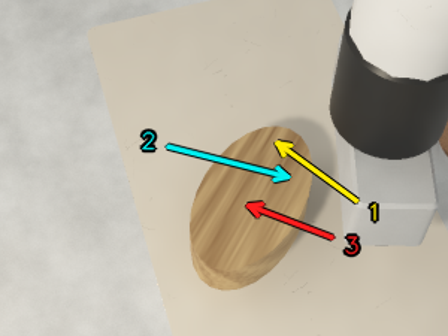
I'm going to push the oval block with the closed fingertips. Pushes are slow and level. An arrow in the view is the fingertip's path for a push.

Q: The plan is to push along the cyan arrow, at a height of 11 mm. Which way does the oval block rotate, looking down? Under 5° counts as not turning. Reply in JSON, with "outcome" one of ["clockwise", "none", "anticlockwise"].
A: {"outcome": "clockwise"}
